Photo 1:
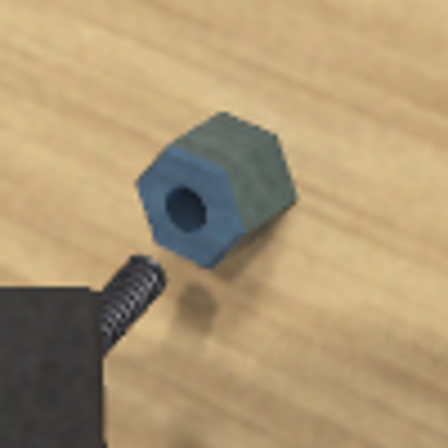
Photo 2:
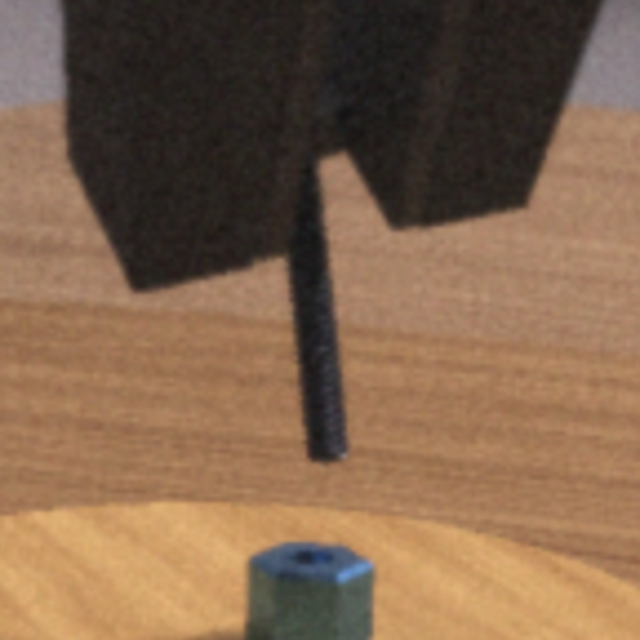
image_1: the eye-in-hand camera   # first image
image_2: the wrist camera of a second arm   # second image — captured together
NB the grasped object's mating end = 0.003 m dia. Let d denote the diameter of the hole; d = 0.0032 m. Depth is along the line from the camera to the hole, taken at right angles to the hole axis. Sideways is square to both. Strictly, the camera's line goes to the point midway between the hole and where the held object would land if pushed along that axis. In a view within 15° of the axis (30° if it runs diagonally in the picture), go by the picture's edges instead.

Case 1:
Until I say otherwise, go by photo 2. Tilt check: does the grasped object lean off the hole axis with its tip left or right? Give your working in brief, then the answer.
Tip at (328, 455)
10 mm back along its center line: (313, 313)
If it were straight, that would be at (331, 306)
The difference has a component of 18.0 px left
At about 15.49 px/mm, that's 18.0 / 15.49 = 1.2 mm
Its tail end leans asin(1.2 / 10) = 7° that way, so its tip points right
Answer: Right

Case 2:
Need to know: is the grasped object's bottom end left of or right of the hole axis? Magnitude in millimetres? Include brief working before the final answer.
Tip at (328, 455), hole at (310, 557)
Gap along the axis ≈ 7.8 mm
Pushed straight in, it lands at (324, 568)
Its miss has a component of 14.1 px right
Scale that way ≈ 14.74 px/mm
Offset = 14.1 / 14.74 = 1.0 mm
Answer: Right, 1.0 mm

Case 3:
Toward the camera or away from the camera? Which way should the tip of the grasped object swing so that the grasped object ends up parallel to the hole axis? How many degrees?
Toward, 9°

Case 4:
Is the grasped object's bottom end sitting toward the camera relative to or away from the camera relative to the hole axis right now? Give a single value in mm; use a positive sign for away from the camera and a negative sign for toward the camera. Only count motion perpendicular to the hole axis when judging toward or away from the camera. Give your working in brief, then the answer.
Photo 2: tip at (328, 455), hole at (310, 557)
Photo 1: tip at (148, 272), hole at (186, 209)
Let g be the gap along the axis, d the offset away from photo 2's camera, and s the offset to the right in photo 2
s ≈ 1.0 mm
In photo 2 it looks 6.8 mm out along the axis: 0.95 g + 0.3 d = 6.8
In photo 1 it looks 2.0 mm across the axis (down is positive): -0.97 d - 0.25 s = 2.0
Solving: g = 7.9 mm, d = -2.3 mm
Answer: -2.3
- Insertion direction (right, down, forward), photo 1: [0.60, -0.22, 0.77]
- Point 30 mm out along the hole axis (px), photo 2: (319, 117)
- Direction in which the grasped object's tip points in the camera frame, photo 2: [0.15, 0.85, 0.51]
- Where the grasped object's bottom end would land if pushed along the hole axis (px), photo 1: (217, 226)
